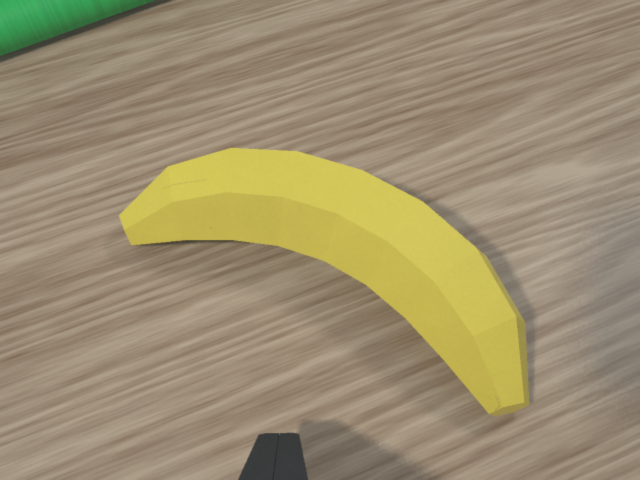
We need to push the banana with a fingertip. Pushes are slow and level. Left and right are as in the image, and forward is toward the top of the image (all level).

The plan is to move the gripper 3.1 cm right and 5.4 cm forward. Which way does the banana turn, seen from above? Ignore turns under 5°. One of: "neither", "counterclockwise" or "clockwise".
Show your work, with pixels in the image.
The push goes from (279, 442) to (401, 233).
In the image, it goes mostly up.
The center of mass is at (337, 237). Projected to the push's height, it's at (338, 233).
The push's line passes right of the center of mass.
Pushing up, right of the center of mass, turns it counterclockwise.
Answer: counterclockwise

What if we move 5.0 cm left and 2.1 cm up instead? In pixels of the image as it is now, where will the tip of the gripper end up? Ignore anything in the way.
(15, 420)

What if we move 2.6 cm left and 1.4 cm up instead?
(146, 428)

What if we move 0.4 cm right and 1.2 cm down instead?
(300, 452)

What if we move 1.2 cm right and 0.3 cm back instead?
(334, 454)

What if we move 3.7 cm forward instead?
(284, 291)

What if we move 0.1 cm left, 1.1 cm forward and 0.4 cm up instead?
(277, 387)
